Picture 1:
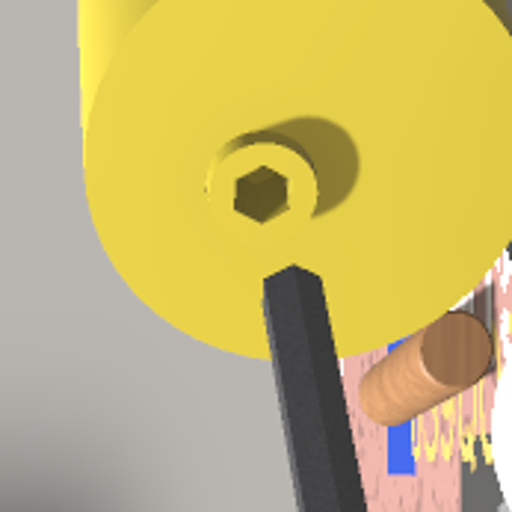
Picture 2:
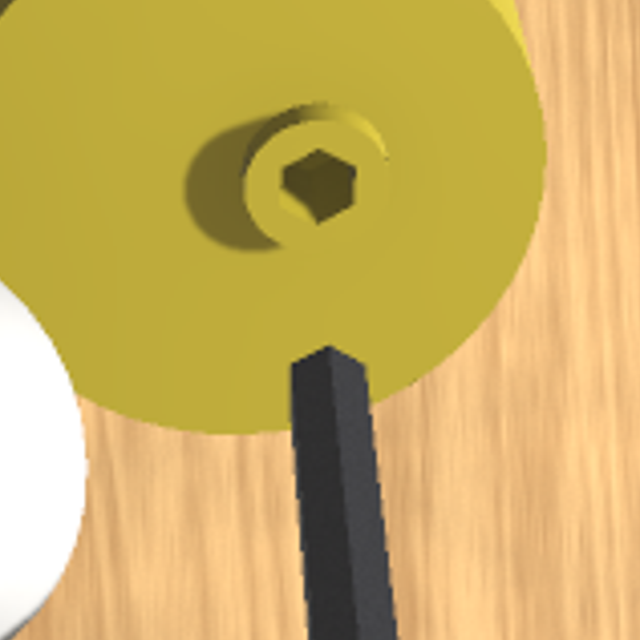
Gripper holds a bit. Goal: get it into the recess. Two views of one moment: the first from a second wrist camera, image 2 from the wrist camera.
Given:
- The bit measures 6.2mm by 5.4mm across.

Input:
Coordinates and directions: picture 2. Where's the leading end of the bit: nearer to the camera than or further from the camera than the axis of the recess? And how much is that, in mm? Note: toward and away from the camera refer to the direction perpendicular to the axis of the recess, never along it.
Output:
further, 2.5 mm

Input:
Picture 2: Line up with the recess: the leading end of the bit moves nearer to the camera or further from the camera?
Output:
nearer

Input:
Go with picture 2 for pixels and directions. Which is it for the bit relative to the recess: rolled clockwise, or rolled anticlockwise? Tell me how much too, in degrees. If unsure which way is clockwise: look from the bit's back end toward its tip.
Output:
0 degrees

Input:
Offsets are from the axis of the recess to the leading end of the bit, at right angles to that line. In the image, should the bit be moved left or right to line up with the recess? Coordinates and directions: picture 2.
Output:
Right

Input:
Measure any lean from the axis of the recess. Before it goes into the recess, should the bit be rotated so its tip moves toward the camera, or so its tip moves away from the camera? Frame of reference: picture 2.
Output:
It should be rotated so its tip moves toward the camera.

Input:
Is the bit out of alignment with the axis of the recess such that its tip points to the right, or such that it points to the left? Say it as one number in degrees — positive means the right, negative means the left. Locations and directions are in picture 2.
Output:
1
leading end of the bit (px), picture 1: (291, 288)
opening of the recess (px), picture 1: (262, 195)
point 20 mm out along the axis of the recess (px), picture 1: (278, 309)
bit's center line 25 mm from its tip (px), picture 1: (325, 476)
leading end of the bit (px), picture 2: (326, 381)
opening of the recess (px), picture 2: (317, 187)
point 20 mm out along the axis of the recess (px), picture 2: (341, 343)
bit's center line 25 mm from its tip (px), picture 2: (346, 580)
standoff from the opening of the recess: 20.7 mm
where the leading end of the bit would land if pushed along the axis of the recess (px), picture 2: (303, 218)
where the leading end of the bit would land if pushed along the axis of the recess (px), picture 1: (273, 170)

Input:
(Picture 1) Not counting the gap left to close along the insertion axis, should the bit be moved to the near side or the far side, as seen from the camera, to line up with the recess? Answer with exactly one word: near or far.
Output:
far

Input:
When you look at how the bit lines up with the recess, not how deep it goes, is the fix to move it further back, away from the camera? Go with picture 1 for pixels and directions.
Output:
Yes
